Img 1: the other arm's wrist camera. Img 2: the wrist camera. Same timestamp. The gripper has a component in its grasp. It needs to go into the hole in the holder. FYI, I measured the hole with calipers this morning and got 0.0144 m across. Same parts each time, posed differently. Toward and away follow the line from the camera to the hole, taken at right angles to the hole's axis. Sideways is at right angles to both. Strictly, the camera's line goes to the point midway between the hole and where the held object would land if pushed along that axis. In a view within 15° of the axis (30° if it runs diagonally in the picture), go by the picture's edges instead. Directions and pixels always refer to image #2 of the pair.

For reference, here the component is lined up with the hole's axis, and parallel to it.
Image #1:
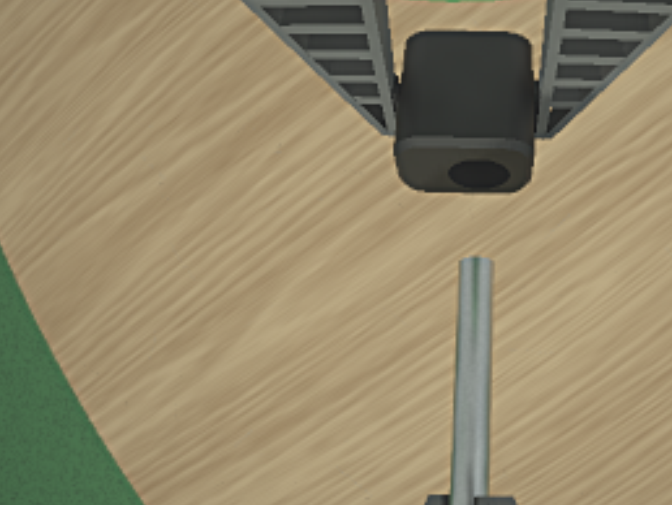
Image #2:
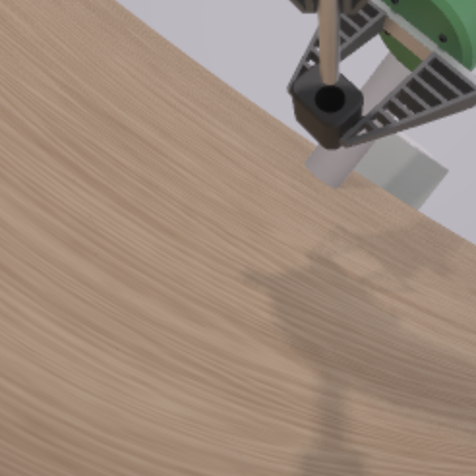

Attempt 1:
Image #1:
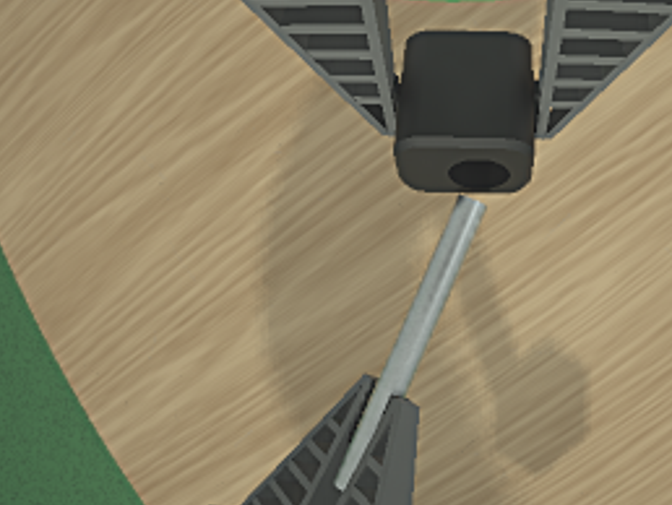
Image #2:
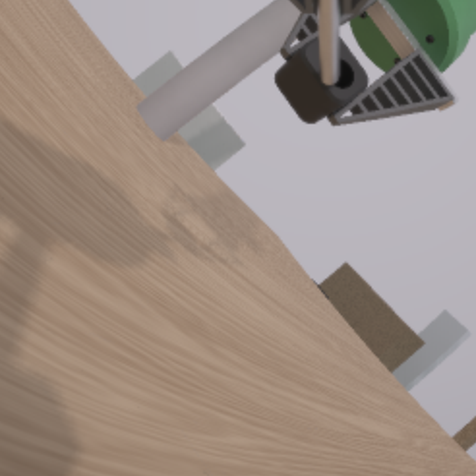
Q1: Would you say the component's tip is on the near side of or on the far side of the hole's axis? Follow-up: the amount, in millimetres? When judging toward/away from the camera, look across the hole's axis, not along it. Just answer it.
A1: Near side, 8 mm
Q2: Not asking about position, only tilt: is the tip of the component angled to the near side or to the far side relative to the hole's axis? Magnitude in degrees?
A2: Far side, 19 degrees
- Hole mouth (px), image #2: (340, 73)
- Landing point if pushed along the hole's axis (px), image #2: (326, 79)
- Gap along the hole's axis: 3 mm

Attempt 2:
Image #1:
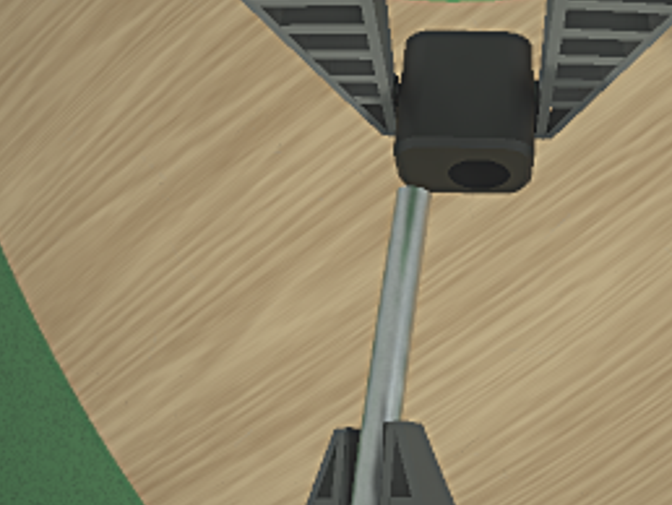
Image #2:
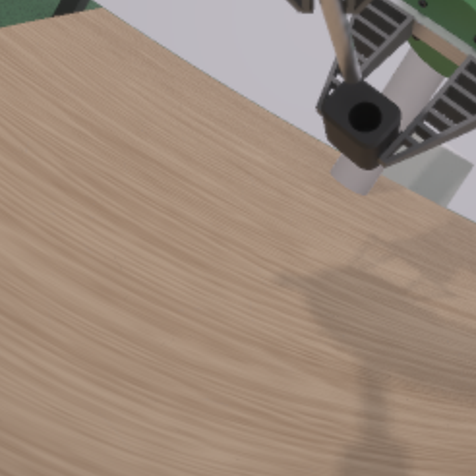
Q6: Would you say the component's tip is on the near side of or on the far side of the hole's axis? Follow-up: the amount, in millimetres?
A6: Far side, 15 mm
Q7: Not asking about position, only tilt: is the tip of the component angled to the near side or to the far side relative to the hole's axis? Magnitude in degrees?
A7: 0 degrees
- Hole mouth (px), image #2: (365, 116)
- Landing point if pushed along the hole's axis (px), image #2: (353, 86)
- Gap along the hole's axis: 9 mm

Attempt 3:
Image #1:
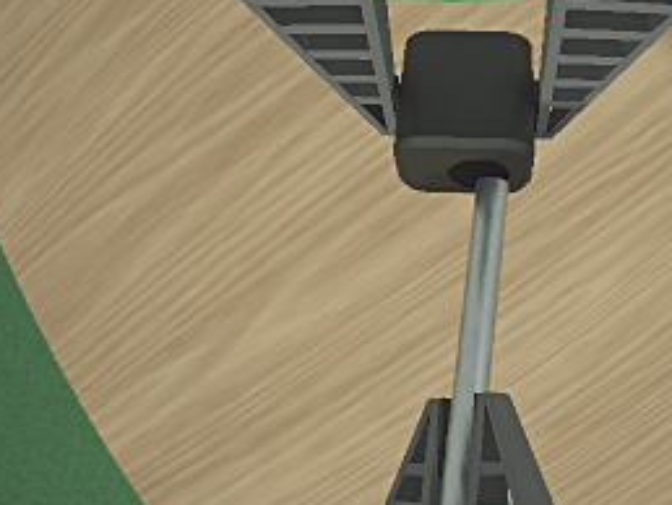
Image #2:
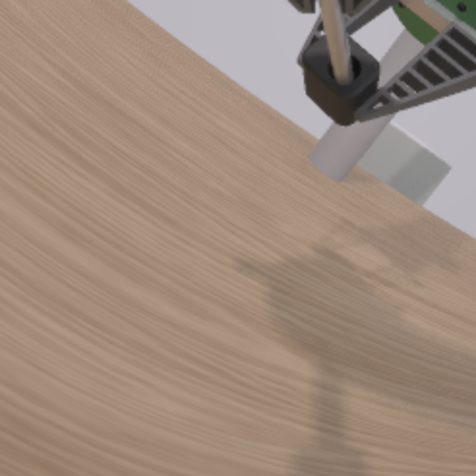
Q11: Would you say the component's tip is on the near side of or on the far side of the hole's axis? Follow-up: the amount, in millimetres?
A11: Near side, 5 mm
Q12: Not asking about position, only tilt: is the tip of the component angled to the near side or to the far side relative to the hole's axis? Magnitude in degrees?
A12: 0 degrees
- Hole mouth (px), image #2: (344, 67)
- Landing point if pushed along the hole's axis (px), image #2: (344, 77)
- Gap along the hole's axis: 1 mm

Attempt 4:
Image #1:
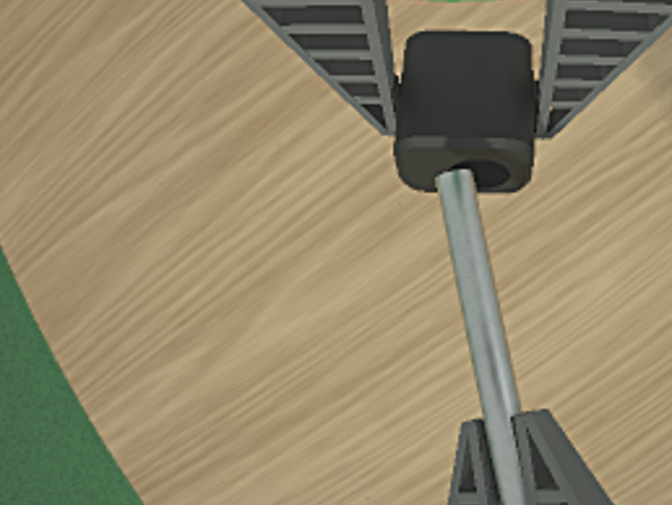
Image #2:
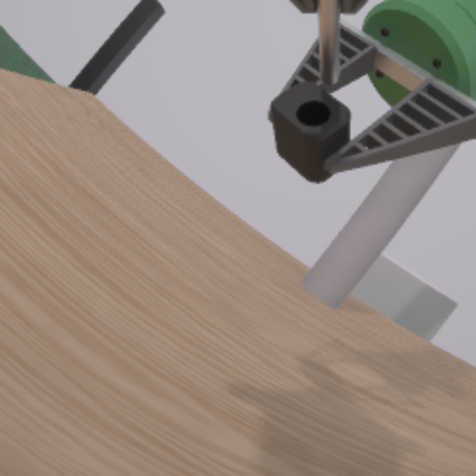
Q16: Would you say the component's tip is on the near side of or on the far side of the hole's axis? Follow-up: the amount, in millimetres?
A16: Far side, 13 mm
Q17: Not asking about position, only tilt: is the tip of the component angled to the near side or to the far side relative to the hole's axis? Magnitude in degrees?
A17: Far side, 18 degrees
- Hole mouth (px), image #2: (313, 113)
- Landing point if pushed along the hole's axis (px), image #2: (330, 90)
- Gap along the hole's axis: 8 mm
